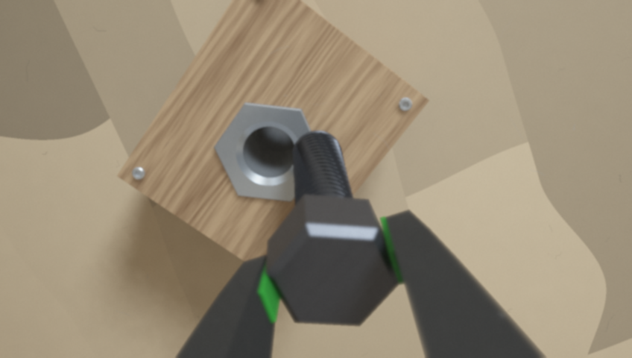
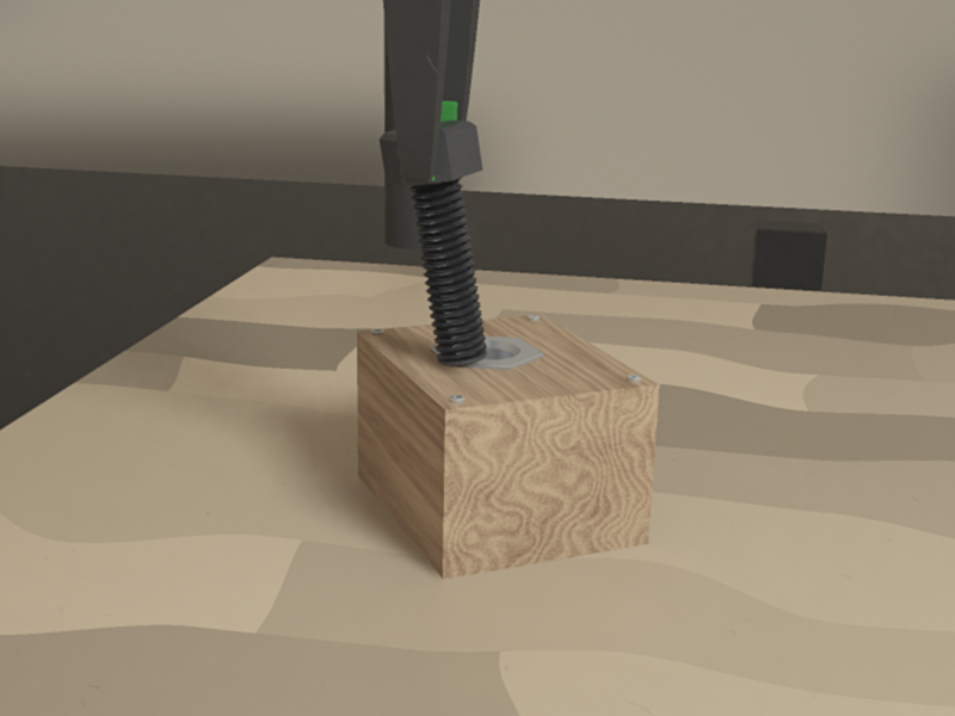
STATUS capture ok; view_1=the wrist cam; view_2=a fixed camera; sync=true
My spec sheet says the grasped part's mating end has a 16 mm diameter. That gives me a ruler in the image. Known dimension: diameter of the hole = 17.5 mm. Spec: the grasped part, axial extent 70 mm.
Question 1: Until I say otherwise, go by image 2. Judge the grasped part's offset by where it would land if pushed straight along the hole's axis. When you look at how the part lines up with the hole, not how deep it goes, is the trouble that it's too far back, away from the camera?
No
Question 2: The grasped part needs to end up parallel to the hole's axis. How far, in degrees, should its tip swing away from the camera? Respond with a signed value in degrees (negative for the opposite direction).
1
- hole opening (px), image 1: (268, 154)
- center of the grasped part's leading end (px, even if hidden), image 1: (317, 152)
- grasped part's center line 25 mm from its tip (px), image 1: (321, 186)
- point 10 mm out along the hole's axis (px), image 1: (265, 161)
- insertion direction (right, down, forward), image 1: [0.02, -0.28, 0.96]
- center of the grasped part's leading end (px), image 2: (462, 358)
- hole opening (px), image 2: (486, 349)
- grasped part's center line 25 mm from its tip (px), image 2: (450, 278)
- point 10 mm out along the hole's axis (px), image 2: (487, 319)
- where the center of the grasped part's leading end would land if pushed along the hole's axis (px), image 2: (462, 362)
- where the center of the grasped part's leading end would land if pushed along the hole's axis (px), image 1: (317, 151)
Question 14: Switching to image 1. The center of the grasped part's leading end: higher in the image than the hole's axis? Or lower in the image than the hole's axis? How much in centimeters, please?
0.10 cm higher
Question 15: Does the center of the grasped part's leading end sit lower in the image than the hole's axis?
no
